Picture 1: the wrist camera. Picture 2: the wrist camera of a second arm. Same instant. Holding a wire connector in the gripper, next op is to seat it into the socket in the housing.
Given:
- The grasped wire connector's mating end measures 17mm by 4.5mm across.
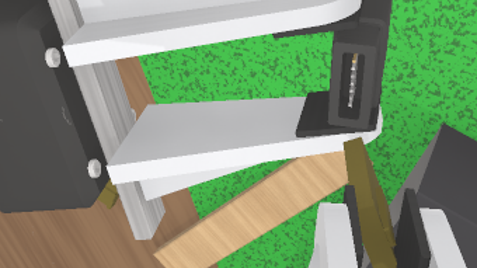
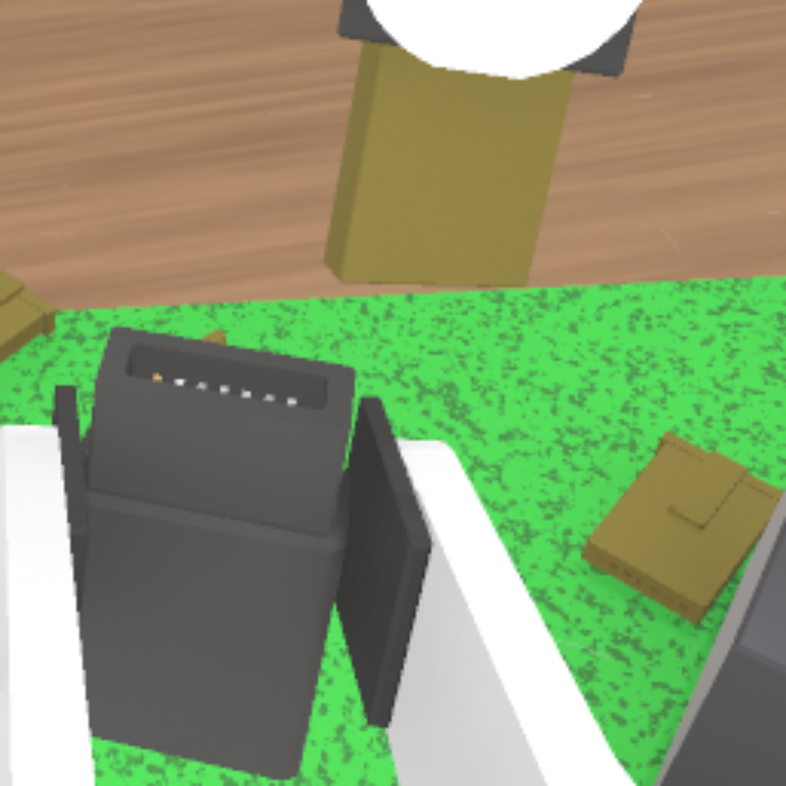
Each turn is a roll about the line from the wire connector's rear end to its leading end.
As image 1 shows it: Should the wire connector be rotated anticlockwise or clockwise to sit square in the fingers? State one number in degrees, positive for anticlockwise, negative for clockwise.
-24.3

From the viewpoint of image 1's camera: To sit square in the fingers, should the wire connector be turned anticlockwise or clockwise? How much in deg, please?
24.3° clockwise

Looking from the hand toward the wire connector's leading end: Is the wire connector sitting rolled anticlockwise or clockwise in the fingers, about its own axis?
anticlockwise
